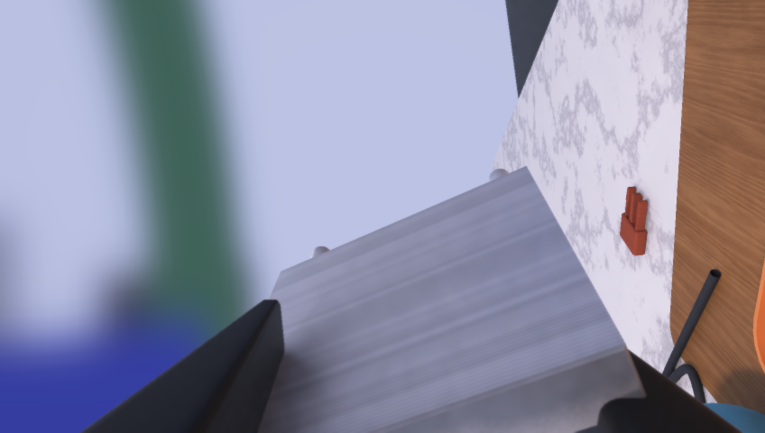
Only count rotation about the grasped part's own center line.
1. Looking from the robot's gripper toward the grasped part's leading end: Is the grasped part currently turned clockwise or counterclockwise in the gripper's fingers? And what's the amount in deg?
25.3° counterclockwise
